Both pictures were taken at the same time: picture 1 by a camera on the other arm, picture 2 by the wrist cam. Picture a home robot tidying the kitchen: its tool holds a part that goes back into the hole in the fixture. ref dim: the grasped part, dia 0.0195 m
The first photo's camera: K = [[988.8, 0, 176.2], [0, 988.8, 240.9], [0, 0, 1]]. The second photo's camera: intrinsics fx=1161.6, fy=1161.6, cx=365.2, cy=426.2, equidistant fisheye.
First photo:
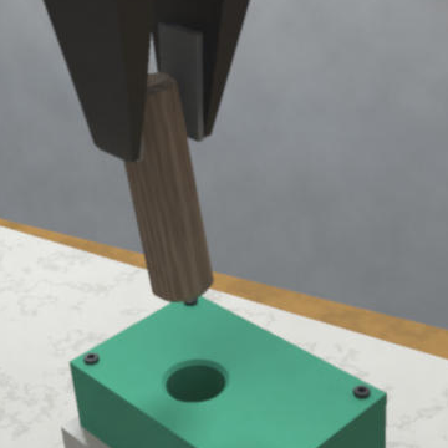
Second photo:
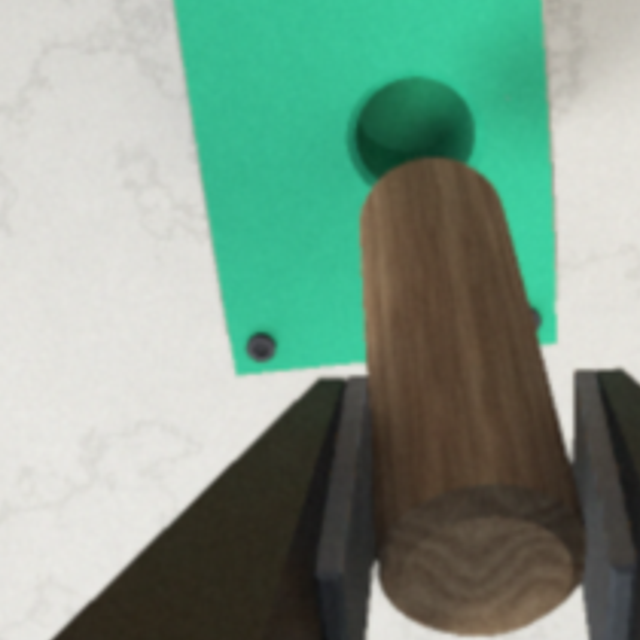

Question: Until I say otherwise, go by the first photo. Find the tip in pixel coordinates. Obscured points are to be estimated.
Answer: (183, 290)

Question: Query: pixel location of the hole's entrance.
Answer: (195, 380)

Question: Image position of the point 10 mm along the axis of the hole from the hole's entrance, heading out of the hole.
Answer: (192, 355)

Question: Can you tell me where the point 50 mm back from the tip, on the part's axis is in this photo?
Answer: (153, 137)

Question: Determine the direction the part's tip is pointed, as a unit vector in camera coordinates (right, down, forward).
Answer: [0.18, 0.90, 0.39]

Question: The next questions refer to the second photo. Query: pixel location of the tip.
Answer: (431, 217)

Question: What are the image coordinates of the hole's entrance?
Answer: (416, 137)

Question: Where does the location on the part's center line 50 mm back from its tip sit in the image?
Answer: (468, 457)

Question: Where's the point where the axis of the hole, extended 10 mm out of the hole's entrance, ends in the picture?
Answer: (420, 155)

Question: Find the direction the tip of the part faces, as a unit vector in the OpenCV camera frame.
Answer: [-0.03, -0.62, 0.78]

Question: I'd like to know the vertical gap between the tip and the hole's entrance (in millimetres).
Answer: 34 mm

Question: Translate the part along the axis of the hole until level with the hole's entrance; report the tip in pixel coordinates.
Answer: (416, 146)

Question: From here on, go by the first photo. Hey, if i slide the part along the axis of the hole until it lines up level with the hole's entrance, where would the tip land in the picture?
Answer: (192, 378)

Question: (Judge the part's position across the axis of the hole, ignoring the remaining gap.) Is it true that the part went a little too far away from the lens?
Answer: Yes

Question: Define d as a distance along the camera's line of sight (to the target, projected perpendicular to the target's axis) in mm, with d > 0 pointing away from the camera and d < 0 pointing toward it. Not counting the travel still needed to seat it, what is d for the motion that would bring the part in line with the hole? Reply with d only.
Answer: -1

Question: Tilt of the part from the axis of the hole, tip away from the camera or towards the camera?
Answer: Towards

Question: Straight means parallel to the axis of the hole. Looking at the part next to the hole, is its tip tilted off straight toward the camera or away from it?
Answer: Its tip is tilted off toward the camera.

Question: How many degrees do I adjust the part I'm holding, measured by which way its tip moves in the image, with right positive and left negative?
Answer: -5°

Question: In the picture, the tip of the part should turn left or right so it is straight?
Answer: left
